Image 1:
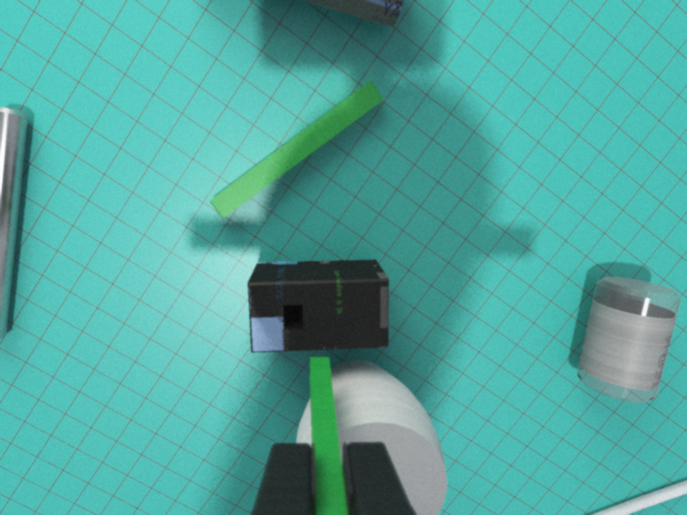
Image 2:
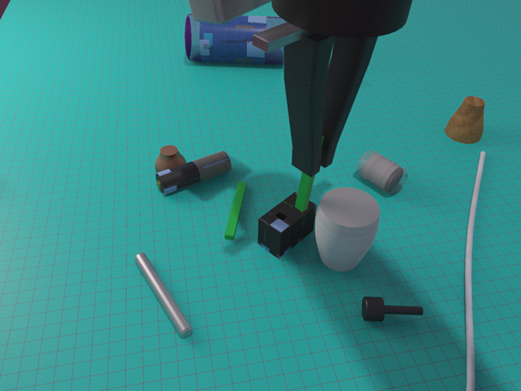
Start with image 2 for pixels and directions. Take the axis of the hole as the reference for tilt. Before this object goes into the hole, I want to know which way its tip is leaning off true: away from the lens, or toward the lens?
Away from the lens

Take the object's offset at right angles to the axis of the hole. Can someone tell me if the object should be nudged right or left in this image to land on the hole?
It should be nudged left.

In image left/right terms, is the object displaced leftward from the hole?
No

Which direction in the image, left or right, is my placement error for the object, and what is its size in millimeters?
Right, 15 mm

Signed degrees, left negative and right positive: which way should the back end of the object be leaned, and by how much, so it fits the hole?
-4°

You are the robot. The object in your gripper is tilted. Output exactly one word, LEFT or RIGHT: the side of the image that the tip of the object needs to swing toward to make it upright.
RIGHT

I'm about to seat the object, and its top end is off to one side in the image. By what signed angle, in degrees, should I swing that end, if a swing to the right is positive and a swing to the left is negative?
-4°

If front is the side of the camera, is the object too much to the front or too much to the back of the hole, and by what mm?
Too much to the front, 1 mm.

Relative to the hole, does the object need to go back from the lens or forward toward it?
Back from the lens, 1 mm.

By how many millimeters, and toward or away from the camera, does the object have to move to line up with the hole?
1 mm away from the camera.
